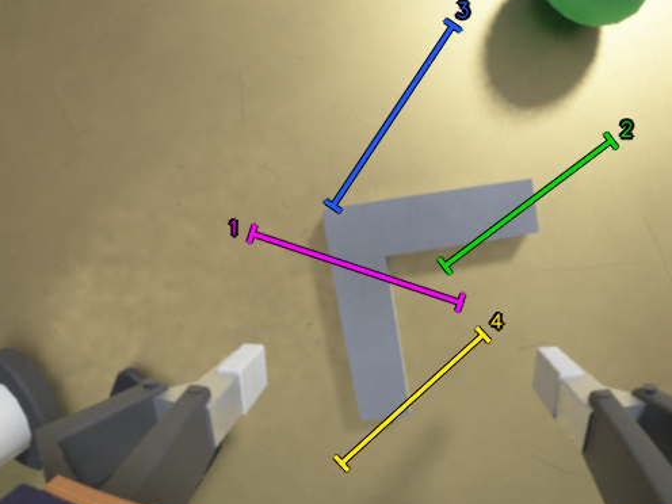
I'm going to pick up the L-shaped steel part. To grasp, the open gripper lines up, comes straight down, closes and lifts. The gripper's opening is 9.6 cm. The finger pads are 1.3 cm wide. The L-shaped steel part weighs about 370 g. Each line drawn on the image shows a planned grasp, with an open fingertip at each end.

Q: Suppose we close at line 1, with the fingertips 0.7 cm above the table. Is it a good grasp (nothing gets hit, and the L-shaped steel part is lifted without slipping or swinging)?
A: Yes
